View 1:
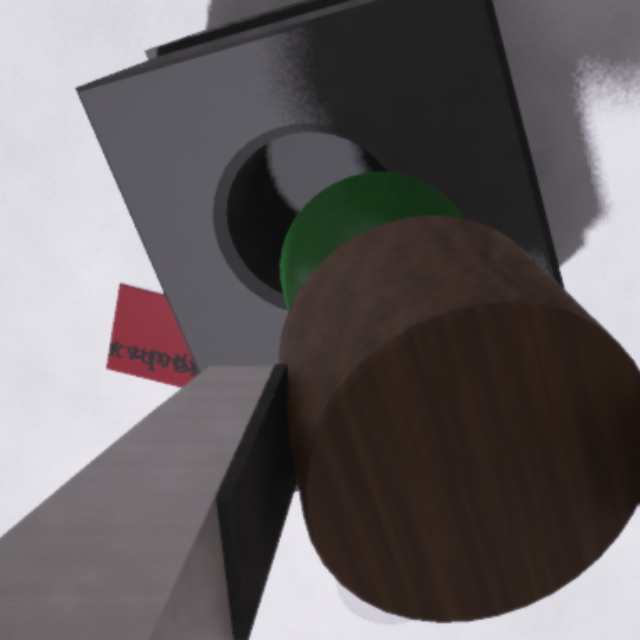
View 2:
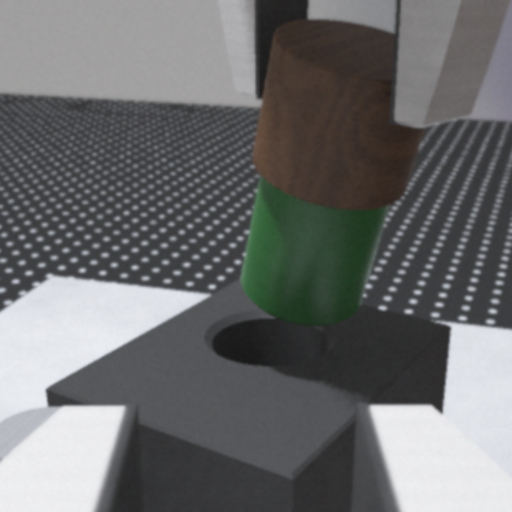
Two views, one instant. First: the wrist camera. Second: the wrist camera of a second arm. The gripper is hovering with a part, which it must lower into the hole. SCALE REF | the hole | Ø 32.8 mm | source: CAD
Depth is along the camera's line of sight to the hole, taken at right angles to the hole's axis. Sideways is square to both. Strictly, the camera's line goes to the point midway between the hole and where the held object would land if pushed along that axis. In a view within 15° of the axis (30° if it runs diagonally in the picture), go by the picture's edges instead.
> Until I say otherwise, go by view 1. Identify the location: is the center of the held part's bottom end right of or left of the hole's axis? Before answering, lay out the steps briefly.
Tip at (376, 262), hole at (314, 223)
Gap along the axis ≈ 17.0 mm
Pushed straight in, it lands at (385, 230)
Its miss has a component of 68.4 px right
Scale that way ≈ 5.52 px/mm
Offset = 68.4 / 5.52 = 12.4 mm
Answer: right
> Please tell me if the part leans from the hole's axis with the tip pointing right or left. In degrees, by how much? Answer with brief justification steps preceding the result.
Tip at (376, 262)
50 mm back along its center line: (452, 405)
If it were straight, that would be at (334, 413)
The difference has a component of 106.1 px right
At about 8.76 px/mm, that's 106.1 / 8.76 = 12.1 mm
Its rear end leans asin(12.1 / 50) = 14° that way, so its tip points left
Answer: left, 14°
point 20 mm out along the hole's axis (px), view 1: (294, 260)
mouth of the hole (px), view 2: (270, 335)
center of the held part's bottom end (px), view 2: (299, 294)
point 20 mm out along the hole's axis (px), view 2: (270, 268)
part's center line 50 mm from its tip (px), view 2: (343, 112)
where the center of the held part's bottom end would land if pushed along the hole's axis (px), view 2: (299, 352)
